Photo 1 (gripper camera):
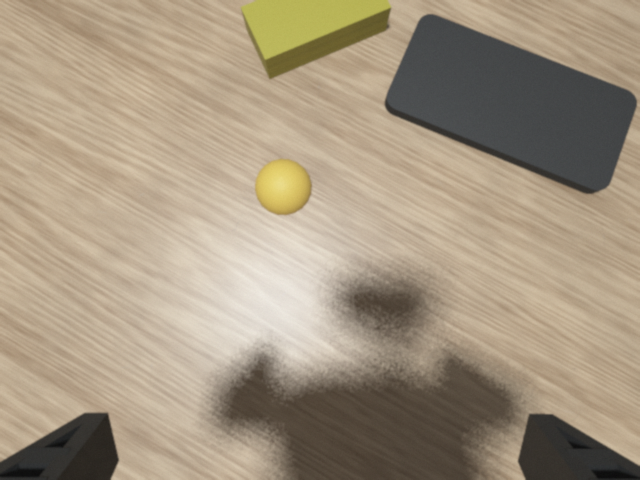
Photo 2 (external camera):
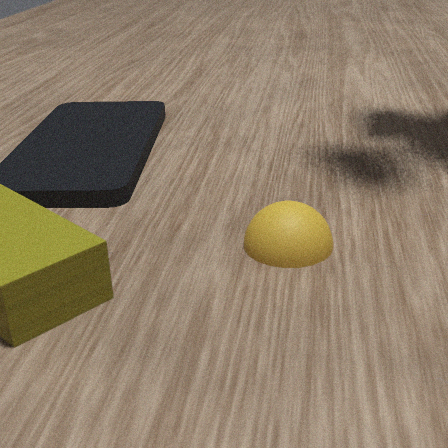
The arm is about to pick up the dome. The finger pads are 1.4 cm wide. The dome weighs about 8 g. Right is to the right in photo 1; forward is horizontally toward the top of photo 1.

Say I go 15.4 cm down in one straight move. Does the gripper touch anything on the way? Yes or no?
No
